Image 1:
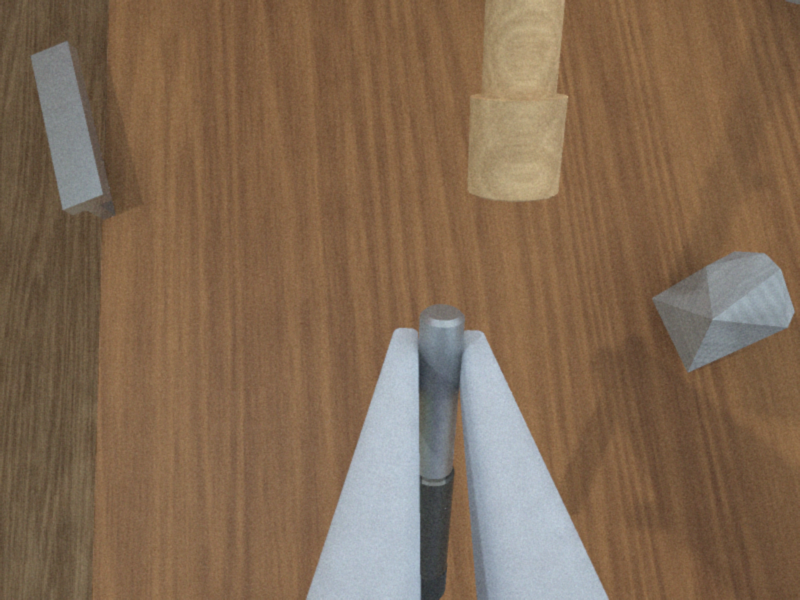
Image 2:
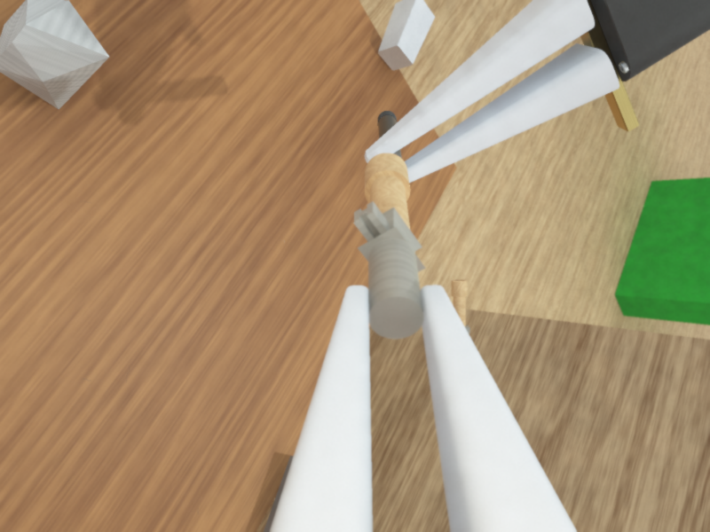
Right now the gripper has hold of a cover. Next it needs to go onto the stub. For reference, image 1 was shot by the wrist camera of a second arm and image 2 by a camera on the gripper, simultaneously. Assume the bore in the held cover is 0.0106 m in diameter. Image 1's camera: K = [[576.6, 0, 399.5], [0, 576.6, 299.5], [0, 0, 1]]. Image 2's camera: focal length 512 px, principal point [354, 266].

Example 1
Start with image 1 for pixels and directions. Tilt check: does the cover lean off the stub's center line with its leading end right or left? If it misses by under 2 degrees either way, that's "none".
Right

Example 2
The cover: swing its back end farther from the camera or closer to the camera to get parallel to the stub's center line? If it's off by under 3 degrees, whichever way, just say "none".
none
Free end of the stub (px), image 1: [442, 312]
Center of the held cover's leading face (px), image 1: [512, 190]
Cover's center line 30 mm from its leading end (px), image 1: [523, 15]
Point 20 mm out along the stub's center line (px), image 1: [448, 224]
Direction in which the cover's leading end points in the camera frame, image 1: [0.02, 0.91, 0.42]
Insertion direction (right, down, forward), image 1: [-0.02, 0.89, 0.45]
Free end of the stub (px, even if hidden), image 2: [393, 173]
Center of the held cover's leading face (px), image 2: [386, 172]
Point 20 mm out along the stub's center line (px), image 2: [395, 190]
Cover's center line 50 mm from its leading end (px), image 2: [390, 236]
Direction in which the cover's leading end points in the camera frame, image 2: [0.02, -0.56, 0.83]
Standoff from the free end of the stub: 27.9 mm
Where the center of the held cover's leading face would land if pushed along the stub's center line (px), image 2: [384, 149]
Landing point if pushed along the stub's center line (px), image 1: [497, 318]

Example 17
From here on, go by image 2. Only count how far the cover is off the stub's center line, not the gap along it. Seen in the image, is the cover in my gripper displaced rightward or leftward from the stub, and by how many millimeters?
Leftward, 3.1 mm

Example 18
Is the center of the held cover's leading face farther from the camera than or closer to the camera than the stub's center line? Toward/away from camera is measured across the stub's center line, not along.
Closer

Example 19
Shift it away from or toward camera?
Away
